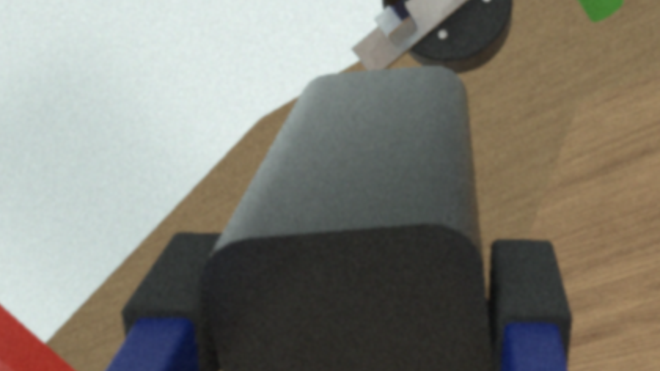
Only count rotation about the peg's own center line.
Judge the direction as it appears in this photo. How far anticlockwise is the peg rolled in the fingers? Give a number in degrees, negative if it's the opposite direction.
+7
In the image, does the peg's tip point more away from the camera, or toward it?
away
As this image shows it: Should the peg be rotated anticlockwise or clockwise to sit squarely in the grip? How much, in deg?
7° clockwise
